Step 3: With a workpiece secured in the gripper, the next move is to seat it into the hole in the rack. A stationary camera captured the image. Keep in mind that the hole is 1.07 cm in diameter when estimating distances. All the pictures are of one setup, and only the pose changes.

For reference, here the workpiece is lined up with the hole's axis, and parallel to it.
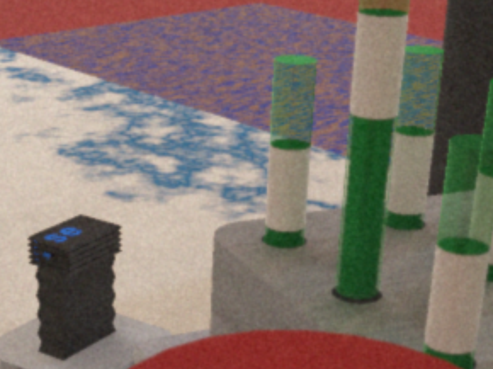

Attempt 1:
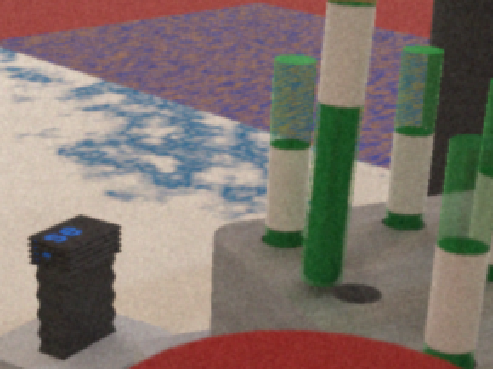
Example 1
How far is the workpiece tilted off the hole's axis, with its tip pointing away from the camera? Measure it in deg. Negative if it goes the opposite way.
-4

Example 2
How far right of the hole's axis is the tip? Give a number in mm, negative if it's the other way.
-7.7
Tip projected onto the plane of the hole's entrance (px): (320, 284)

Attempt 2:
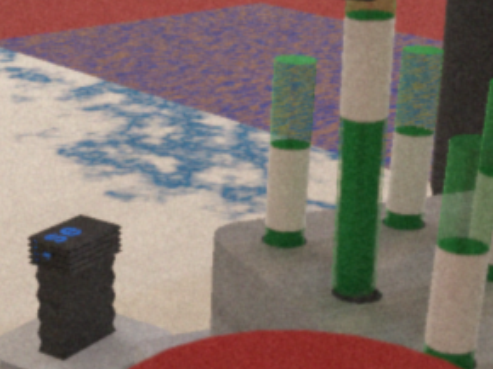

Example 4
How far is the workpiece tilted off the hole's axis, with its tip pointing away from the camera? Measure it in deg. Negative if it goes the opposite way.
+4

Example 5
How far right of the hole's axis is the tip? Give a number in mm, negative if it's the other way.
-0.8
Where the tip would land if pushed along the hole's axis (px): (353, 289)

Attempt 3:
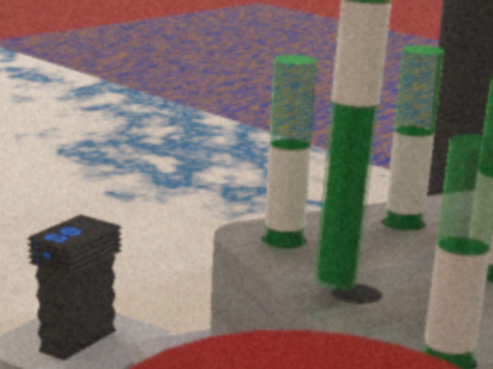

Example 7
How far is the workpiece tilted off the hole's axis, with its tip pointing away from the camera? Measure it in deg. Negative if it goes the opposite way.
-3

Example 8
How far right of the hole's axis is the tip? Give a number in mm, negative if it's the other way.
-4.6
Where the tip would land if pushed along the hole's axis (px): (334, 293)

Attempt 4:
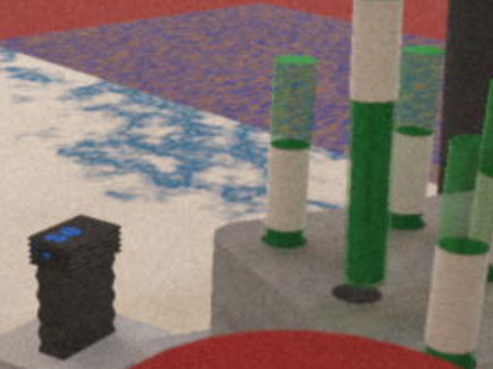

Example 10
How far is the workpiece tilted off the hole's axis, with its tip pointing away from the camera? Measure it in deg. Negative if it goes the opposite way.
-5

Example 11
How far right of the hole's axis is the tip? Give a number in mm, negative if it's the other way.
+1.5
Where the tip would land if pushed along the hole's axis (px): (363, 295)
